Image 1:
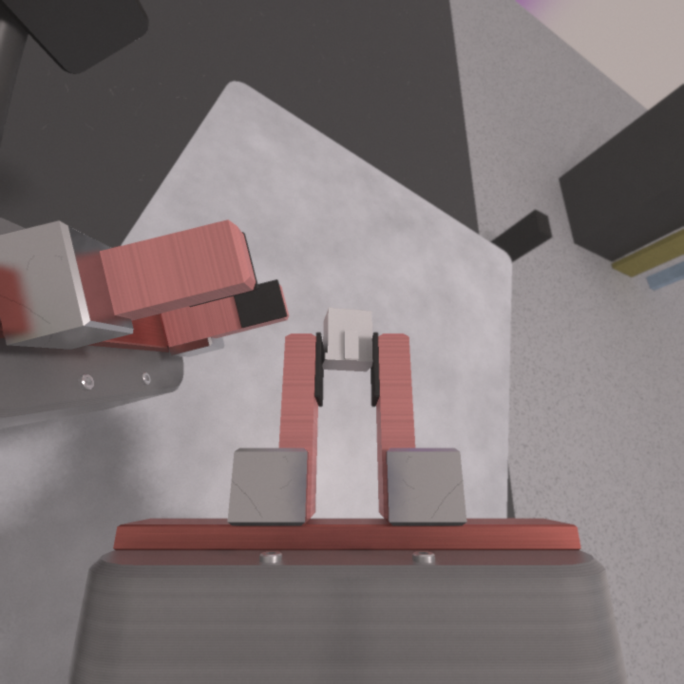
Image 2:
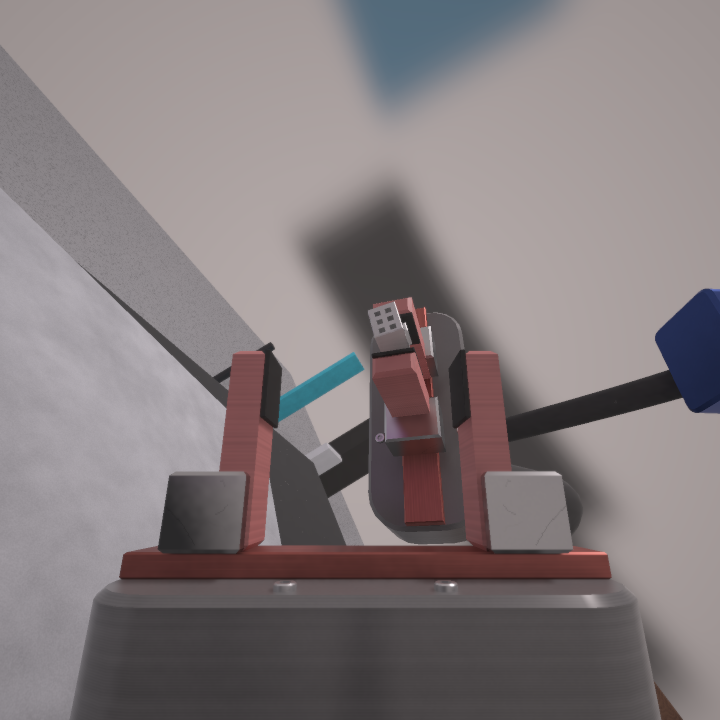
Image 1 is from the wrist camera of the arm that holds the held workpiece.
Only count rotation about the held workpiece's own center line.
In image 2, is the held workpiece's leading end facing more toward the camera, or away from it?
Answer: Toward

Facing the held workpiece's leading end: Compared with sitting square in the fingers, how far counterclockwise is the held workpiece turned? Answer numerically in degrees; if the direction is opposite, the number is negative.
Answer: +12

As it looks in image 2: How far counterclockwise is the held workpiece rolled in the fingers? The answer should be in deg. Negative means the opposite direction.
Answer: +12

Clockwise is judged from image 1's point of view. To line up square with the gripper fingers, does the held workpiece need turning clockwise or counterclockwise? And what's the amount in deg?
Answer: 12° counterclockwise

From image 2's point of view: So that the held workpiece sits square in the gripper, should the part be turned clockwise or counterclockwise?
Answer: Clockwise
